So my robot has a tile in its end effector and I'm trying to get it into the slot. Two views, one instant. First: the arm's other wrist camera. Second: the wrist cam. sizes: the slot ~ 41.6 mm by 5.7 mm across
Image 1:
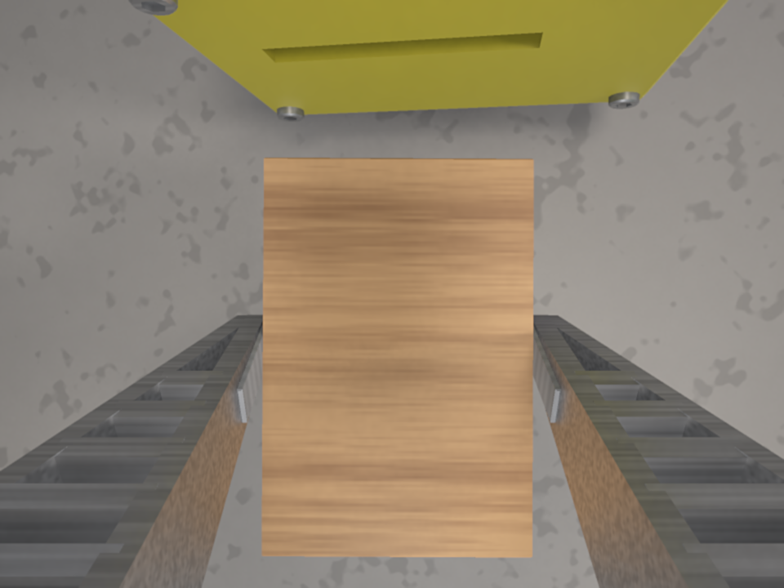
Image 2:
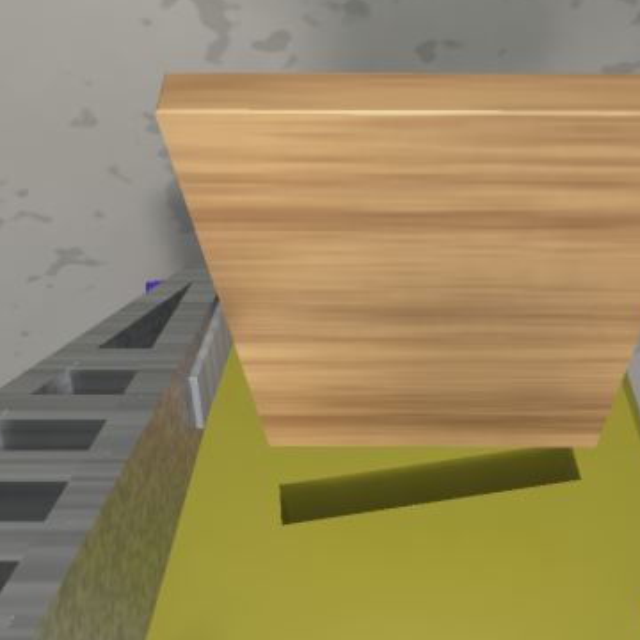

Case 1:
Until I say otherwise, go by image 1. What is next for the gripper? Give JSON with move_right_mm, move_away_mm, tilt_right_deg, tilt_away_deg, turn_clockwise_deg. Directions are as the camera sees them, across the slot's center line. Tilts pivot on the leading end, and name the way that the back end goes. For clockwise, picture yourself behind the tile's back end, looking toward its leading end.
{"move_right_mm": 0.1, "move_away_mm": 0.5, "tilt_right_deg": 0, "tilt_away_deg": 2, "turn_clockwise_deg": -9}
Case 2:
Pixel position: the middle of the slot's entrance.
[399, 48]
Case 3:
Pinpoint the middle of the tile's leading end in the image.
[398, 161]
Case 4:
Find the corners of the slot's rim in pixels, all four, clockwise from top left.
[261, 49], [543, 32], [539, 48], [275, 62]
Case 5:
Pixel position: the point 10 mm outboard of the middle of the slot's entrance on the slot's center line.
[399, 115]
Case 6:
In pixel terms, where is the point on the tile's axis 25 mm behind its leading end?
[397, 326]
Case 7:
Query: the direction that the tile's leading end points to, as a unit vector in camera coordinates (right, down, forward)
[0.00, -1.00, 0.00]
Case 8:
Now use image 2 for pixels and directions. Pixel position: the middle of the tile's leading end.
[432, 431]
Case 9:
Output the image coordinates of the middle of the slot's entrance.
[430, 482]
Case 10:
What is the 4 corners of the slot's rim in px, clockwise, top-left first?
[279, 484], [570, 441], [581, 479], [281, 525]
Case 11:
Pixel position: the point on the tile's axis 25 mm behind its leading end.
[435, 330]
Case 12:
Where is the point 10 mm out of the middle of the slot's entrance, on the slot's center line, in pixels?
[431, 451]
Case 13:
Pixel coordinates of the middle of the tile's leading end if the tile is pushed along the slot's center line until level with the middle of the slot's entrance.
[431, 485]
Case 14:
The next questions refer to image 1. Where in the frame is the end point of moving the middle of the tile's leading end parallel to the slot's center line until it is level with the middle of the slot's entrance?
[399, 47]
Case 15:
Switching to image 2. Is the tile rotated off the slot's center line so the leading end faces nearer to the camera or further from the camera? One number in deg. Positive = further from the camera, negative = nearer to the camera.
2
